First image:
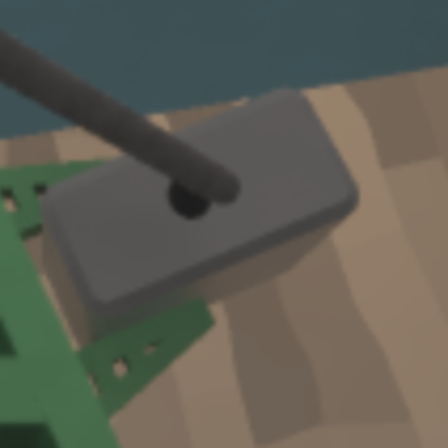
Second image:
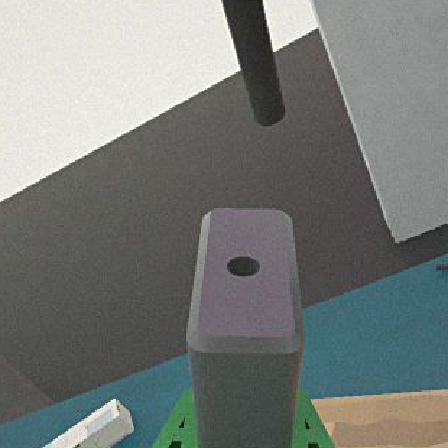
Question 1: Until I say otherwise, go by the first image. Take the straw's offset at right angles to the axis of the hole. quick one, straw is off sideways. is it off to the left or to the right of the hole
to the right
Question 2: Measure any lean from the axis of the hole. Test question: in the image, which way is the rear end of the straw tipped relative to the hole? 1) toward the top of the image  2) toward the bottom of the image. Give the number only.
1
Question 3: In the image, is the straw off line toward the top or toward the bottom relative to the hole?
Toward the bottom
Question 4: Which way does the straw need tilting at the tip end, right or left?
Left
